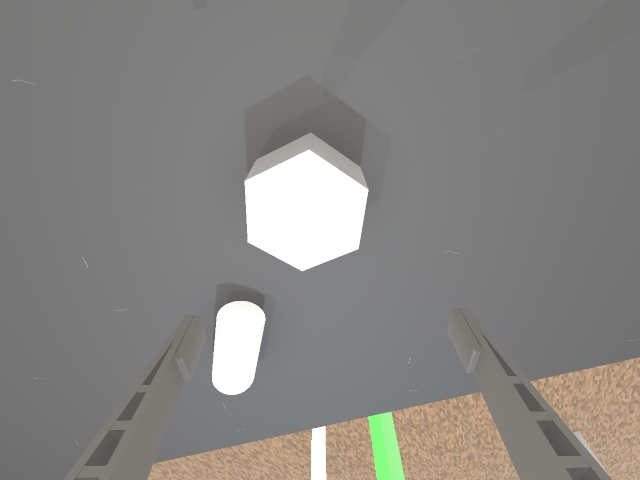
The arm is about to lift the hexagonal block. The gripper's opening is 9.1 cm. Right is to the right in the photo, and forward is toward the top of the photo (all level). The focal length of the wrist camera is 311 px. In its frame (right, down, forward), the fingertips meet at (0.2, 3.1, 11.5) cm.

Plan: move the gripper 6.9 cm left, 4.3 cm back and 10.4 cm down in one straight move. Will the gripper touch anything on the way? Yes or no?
Yes

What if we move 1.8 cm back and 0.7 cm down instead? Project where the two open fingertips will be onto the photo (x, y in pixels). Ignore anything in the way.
(217, 342) and (433, 336)

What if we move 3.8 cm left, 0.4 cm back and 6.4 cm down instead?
(172, 243) and (336, 238)
